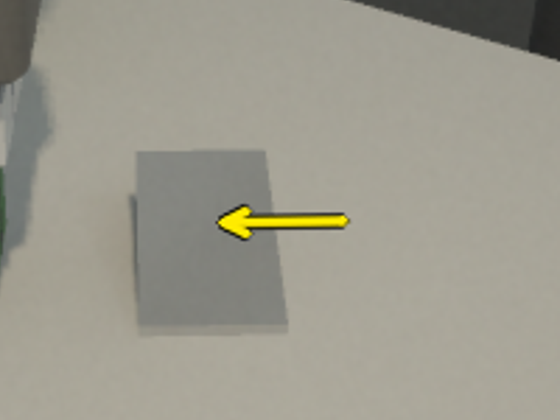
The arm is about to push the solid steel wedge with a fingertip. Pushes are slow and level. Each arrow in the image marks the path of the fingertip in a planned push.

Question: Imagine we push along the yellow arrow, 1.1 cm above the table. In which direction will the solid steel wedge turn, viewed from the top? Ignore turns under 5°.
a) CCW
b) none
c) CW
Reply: b
